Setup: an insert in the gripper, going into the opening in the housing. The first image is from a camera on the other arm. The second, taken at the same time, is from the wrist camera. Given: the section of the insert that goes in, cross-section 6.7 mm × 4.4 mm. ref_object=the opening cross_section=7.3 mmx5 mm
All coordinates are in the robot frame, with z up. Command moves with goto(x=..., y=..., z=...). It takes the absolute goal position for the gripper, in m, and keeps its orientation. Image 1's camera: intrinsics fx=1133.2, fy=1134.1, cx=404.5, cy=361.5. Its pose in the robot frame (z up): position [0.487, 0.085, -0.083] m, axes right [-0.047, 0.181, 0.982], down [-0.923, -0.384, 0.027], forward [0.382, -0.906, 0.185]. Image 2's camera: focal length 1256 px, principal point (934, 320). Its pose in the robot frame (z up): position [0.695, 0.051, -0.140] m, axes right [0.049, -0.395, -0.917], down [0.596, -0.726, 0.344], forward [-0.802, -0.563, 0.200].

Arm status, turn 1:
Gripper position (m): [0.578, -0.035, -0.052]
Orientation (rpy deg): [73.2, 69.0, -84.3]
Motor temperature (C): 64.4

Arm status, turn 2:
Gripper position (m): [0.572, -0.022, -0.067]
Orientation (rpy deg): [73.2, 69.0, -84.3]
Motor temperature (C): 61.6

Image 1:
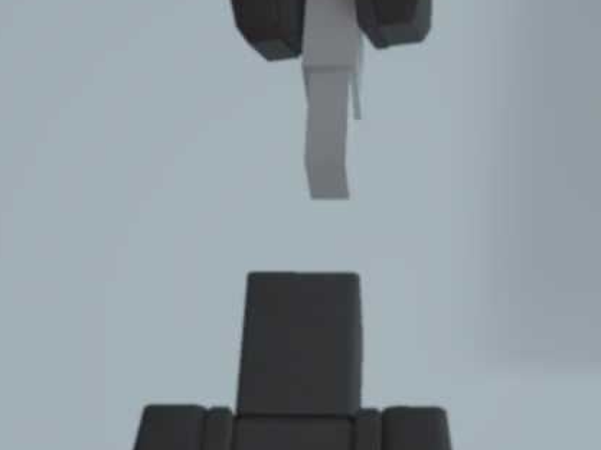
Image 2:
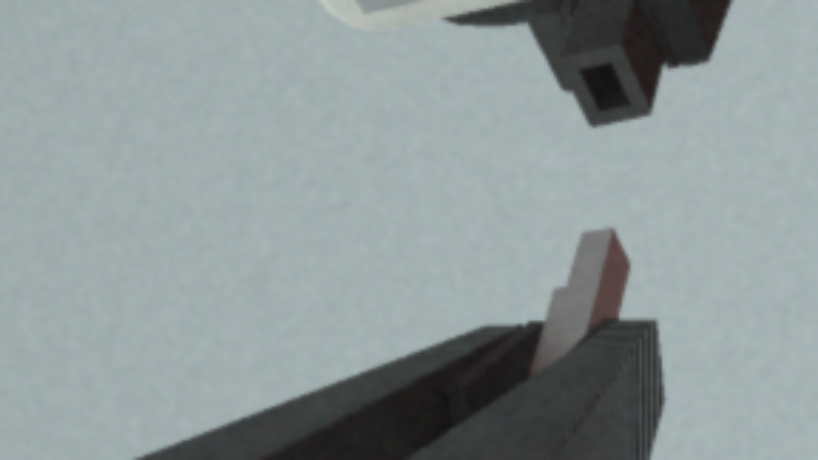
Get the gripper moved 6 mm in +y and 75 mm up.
goto(x=0.572, y=-0.016, z=0.008)
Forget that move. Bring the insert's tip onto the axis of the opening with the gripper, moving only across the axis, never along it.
goto(x=0.573, y=-0.011, z=-0.069)
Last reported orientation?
[73.2, 69.0, -84.3]
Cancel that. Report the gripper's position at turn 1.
[0.578, -0.035, -0.052]
